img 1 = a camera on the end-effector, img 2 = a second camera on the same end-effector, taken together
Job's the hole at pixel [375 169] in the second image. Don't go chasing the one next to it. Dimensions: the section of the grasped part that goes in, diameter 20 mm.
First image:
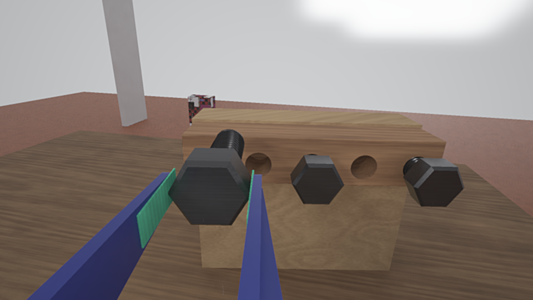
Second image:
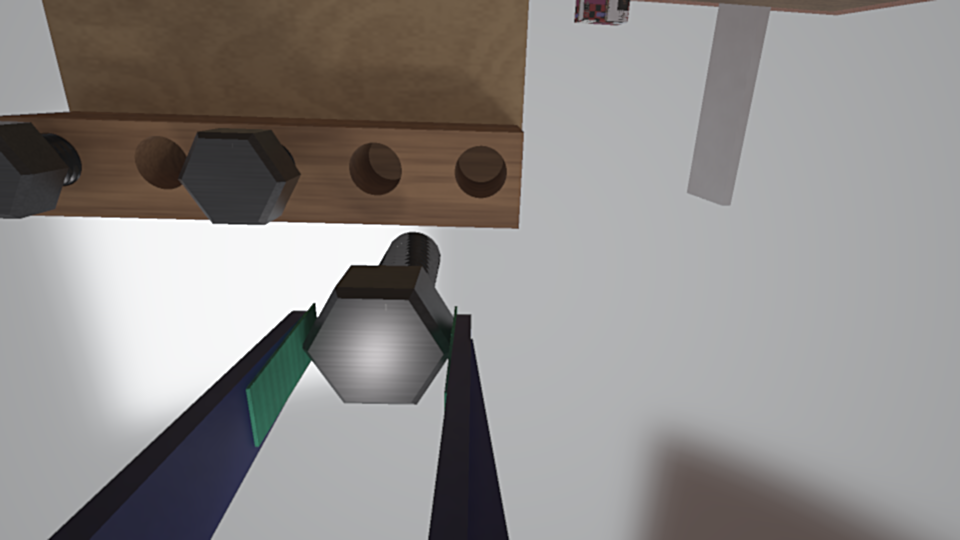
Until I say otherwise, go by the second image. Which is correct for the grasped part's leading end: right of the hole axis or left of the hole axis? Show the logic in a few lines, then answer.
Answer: Tip at [414, 256], hole at [375, 169]
Gap along the axis ≈ 26.2 mm
Pushed straight in, it lands at [422, 235]
Its miss has a component of 42.9 px right
Scale that way ≈ 2.46 px/mm
Offset = 42.9 / 2.46 = 17.4 mm
Final answer: Right
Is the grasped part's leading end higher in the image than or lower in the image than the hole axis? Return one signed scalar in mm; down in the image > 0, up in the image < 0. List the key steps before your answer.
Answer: Tip at [414, 256], hole at [375, 169]
Gap along the axis ≈ 26.2 mm
Pushed straight in, it lands at [422, 235]
Its miss has a component of 66.6 px down in the image
Scale that way ≈ 2.42 px/mm
Offset = 66.6 / 2.42 = 27.5 mm
Final answer: 27.5
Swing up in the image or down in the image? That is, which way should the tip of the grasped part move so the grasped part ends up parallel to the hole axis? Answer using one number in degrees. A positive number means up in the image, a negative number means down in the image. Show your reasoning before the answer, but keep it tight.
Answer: Tip at [414, 256]
50 mm back along its center line: [390, 316]
If it were straight, that would be at [390, 316]
The difference has a component of 0.0 px up in the image
At about 3.36 px/mm, that's 0.0 / 3.36 = 0.0 mm
Its rear end leans asin(0.0 / 50) = 0° that way
Final answer: 0
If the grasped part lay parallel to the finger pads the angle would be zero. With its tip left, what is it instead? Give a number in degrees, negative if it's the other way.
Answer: 0
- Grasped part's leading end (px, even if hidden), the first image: [230, 142]
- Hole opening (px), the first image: [258, 165]
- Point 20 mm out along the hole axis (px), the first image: [257, 176]
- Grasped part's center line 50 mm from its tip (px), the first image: [216, 176]
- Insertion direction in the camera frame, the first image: [-0.01, -0.34, 0.94]
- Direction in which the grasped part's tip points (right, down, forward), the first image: [-0.01, -0.34, 0.94]
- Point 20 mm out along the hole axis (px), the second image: [364, 178]
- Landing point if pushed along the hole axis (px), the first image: [234, 131]
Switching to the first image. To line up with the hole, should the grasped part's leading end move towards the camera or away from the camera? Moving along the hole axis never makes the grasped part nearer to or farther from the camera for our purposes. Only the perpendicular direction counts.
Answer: Away
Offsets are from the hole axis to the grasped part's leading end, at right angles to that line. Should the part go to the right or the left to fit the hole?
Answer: It should go to the right.
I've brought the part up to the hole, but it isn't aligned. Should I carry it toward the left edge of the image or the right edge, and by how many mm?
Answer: The right edge, 23.0 mm
